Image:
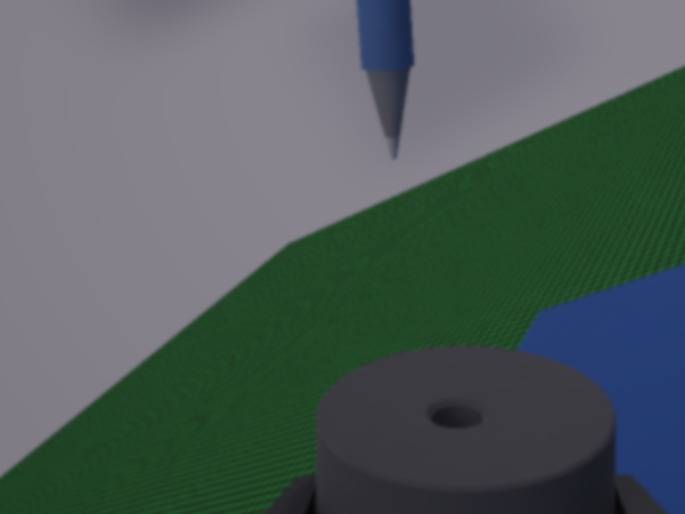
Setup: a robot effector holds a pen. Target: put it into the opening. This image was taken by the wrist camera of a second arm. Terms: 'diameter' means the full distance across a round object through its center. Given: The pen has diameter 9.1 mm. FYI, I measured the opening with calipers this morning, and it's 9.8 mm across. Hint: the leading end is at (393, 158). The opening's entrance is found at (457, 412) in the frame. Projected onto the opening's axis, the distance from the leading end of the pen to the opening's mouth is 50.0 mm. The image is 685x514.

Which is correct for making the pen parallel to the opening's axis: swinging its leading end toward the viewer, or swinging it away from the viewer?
Toward
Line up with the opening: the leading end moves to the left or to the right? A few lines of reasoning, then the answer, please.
Leading end at (393, 158), opening at (457, 412)
Gap along the axis ≈ 50.0 mm
Pushed straight in, it lands at (394, 439)
Its miss has a component of 62.8 px to the left
Scale that way ≈ 5.49 px/mm
Offset = 62.8 / 5.49 = 11.4 mm
=> Right
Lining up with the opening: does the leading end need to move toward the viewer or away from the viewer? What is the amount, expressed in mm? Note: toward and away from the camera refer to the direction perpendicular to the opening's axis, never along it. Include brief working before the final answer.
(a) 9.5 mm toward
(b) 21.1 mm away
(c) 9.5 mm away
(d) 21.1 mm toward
Leading end at (393, 158), opening at (457, 412)
Gap along the axis ≈ 50.0 mm
Pushed straight in, it lands at (394, 439)
Its miss has a component of 25.9 px toward the viewer
Scale that way ≈ 2.72 px/mm
Offset = 25.9 / 2.72 = 9.5 mm
=> c
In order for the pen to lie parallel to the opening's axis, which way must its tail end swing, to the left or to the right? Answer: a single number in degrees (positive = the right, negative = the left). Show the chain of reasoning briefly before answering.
Leading end at (393, 158)
20 mm back along its center line: (386, 44)
If it were straight, that would be at (393, 43)
The difference has a component of 6.9 px to the left
At about 5.88 px/mm, that's 6.9 / 5.88 = 1.2 mm
Its tail end leans asin(1.2 / 20) = 3° that way, so its leading end points to the right
=> 3
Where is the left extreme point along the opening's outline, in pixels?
(431, 413)
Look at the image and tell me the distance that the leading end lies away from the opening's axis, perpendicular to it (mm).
14.9
